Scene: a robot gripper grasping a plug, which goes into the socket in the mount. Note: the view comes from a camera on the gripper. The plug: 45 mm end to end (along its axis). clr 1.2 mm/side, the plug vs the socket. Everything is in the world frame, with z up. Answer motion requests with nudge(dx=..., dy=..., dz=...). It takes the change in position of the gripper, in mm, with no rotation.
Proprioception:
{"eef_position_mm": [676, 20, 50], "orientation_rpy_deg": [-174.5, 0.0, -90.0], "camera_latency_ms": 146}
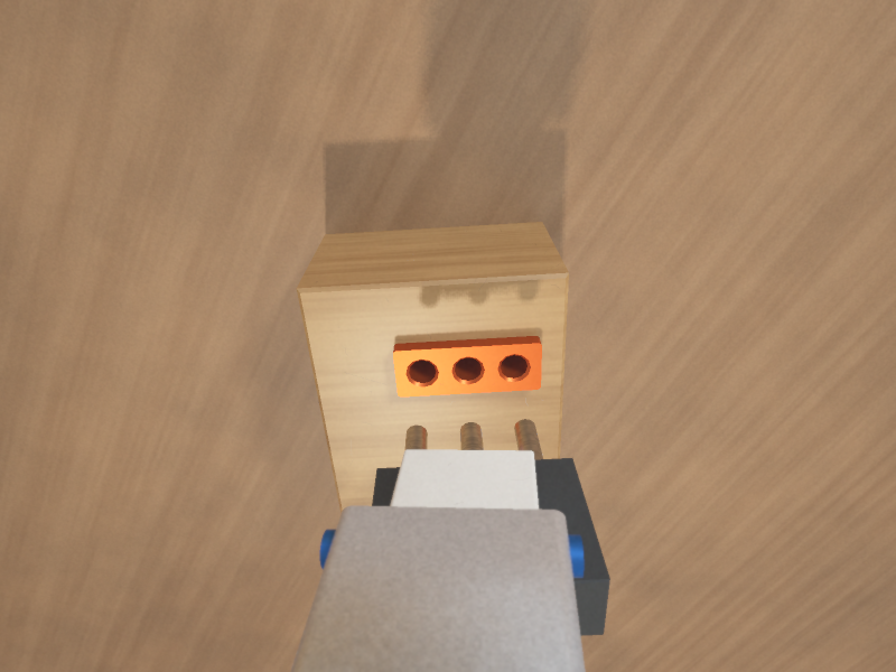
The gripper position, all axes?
[676, 20, 50]

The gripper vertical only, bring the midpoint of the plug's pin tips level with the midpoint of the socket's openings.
nudge(dx=0, dy=0, dz=-26)
